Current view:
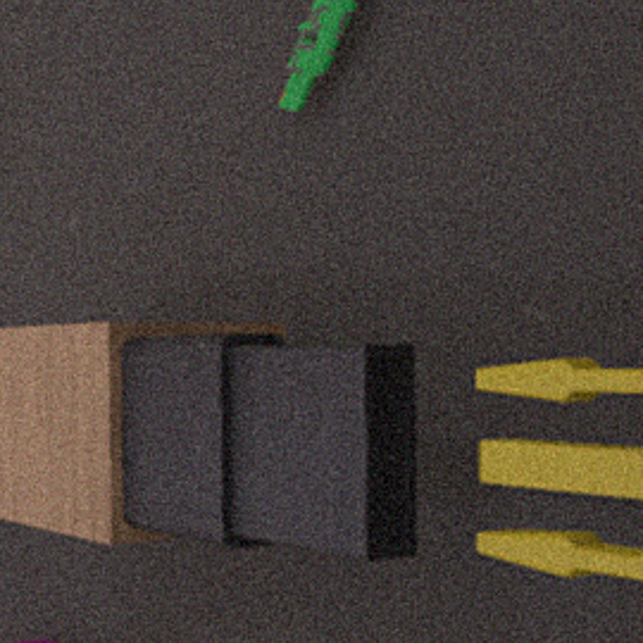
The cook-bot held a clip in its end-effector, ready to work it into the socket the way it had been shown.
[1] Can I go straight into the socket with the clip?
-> Yes. It's lined up and straight, so push it straight in.
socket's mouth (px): [391, 451]
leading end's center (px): [492, 459]
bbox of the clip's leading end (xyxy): [476, 368, 509, 553]
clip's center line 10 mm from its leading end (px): [602, 469]
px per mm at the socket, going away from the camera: 5.2
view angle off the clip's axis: 62°
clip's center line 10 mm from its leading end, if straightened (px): [602, 469]
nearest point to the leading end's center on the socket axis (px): [492, 459]
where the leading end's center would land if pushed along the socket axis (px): [391, 451]
